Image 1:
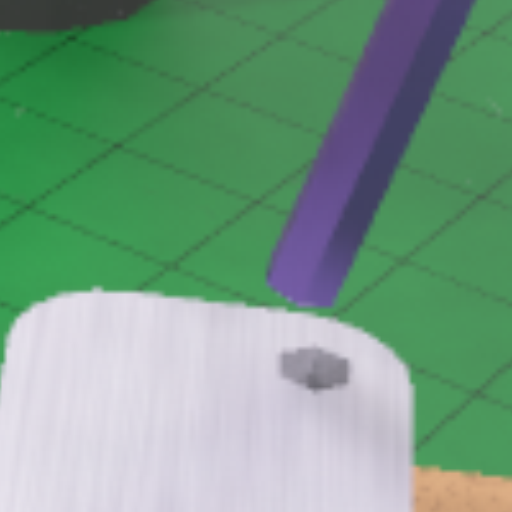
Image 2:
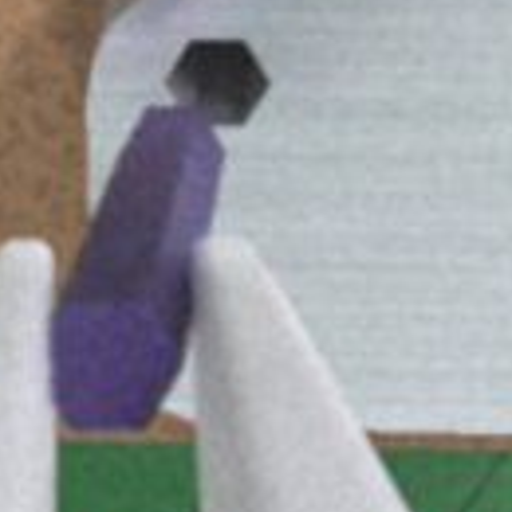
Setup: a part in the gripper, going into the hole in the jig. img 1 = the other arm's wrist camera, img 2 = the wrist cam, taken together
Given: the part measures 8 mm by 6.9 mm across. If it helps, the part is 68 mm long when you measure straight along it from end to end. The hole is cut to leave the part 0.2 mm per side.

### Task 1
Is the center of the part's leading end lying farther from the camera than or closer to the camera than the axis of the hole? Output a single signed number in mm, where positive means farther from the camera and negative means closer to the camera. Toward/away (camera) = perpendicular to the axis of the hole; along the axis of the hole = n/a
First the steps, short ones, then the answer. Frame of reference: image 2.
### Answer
Image 2: leading end at (173, 150), hole at (217, 82)
Image 1: leading end at (299, 286), hole at (314, 368)
Let g be the gap along the axis, d the offset away from image 2's camera, and s the offset to the right in image 2
s ≈ -2.6 mm
In image 2 it looks 5.5 mm out along the axis: 0.37 g + 0.93 d + 0.01 s = 5.5
In image 1 it looks 7.7 mm out along the axis: 0.85 g + 0.04 d - 0.53 s = 7.7
Solving: g = 7.3 mm, d = 3.0 mm
Answer: 3.0
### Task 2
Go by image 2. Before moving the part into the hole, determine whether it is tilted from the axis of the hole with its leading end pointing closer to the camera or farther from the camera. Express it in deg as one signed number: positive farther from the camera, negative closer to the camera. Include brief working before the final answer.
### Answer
Leading end at (173, 150)
50 mm back along its center line: (129, 293)
If it were straight, that would be at (119, 477)
The difference has a component of 172.8 px closer to the camera
At about 14.92 px/mm, that's 172.8 / 14.92 = 11.6 mm
Its back end leans asin(11.6 / 50) = 13° that way, so its leading end points farther from the camera
Answer: 13
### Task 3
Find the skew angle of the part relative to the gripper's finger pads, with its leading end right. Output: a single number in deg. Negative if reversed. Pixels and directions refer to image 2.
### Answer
5
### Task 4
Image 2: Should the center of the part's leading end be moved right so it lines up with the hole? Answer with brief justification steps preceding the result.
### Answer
Leading end at (173, 150), hole at (217, 82)
Gap along the axis ≈ 7.3 mm
Pushed straight in, it lands at (179, 113)
Its miss has a component of 33.4 px left
Scale that way ≈ 12.99 px/mm
Offset = 33.4 / 12.99 = 2.6 mm
Answer: yes
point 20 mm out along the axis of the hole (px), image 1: (344, 192)
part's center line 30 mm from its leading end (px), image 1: (416, 31)
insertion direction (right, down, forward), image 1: [-0.08, 0.83, 0.55]
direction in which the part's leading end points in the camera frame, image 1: [-0.30, 0.77, 0.56]
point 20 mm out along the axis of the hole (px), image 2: (203, 187)
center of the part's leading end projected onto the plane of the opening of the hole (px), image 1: (289, 349)
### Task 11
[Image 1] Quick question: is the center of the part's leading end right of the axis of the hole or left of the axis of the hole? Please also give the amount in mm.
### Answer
left, 2.8 mm
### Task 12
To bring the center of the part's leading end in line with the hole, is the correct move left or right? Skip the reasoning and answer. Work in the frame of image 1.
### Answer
right
